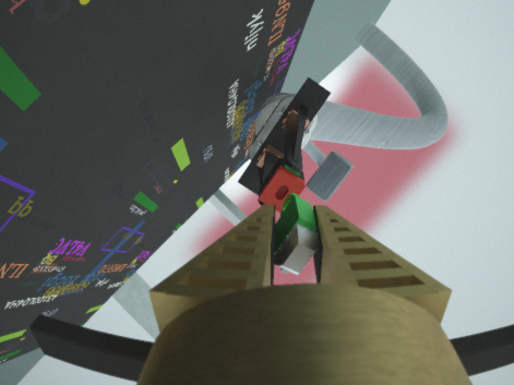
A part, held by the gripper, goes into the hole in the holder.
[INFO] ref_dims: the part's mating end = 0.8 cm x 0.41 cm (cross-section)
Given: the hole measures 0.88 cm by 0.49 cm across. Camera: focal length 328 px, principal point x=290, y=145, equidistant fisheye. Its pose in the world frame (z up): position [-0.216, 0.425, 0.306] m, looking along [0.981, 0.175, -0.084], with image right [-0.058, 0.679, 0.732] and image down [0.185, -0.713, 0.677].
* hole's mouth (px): x=281, y=192
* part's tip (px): x=289, y=200
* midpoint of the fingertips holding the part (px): x=294, y=224
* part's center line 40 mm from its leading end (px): x=296, y=244
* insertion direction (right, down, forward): [-0.01, -0.24, 0.97]
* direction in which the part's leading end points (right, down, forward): [-0.07, -0.22, 0.97]
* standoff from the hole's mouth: 20.6 mm
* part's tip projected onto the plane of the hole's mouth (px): x=288, y=184
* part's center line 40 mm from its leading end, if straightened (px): x=289, y=245
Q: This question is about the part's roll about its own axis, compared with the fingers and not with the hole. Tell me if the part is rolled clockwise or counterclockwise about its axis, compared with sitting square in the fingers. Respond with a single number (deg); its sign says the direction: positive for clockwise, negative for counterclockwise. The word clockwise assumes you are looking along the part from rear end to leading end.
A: 30.5
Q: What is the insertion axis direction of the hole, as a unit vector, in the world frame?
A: [0.91, 0.33, -0.25]
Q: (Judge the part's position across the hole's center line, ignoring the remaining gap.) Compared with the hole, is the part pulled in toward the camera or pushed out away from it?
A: Pulled in
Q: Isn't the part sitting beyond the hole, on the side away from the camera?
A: No
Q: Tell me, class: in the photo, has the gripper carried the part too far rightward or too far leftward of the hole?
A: It has carried it too far rightward.
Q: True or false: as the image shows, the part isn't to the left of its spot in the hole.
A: True
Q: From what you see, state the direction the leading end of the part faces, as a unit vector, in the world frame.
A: [0.92, 0.28, -0.28]
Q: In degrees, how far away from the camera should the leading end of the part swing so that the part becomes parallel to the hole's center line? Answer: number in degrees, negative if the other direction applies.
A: -0.8
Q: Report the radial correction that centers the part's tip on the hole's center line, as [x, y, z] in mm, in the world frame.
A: [2.1, -5.4, 0.4]
